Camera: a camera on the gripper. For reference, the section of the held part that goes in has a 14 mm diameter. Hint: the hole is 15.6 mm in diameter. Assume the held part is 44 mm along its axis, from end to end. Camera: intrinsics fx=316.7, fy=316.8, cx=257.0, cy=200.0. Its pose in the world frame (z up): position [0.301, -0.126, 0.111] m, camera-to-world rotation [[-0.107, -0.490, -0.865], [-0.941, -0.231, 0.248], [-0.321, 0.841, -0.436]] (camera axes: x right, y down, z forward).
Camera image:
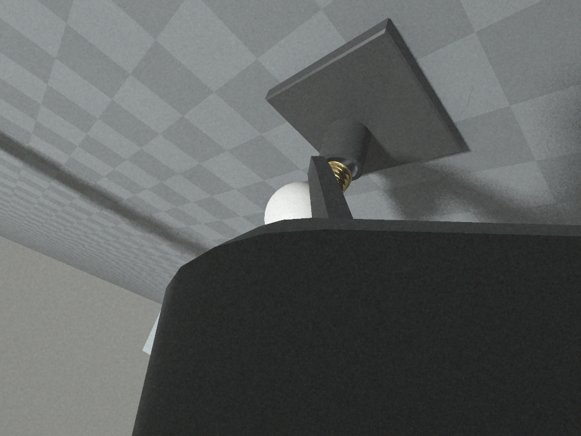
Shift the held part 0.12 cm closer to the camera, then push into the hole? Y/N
No. That move goes the wrong way. Tilt the held part's tail end 16° right and 15° farther from the camera, pivoting on its leading end. Shift the held part 0.12 cm farther from the camera. Then guide it straight in.
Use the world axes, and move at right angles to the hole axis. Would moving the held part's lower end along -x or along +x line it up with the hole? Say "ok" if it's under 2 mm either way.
ok
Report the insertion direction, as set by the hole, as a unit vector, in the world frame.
[0.00, 0.00, -1.00]
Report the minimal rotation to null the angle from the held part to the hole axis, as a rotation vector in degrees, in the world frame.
[16, -15, 0]
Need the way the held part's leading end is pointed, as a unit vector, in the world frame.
[-0.26, -0.27, -0.93]
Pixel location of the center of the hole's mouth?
(339, 168)
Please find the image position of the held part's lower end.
(337, 173)
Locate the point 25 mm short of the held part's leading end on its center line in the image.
(308, 209)
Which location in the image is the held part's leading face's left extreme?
(323, 167)
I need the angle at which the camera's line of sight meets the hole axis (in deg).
54°
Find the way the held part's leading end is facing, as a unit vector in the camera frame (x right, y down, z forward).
[0.58, -0.59, 0.56]
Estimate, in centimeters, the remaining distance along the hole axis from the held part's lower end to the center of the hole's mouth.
0.39 cm
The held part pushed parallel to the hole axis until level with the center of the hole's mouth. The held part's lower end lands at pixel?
(339, 166)
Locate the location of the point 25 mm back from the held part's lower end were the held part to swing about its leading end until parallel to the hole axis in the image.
(324, 224)
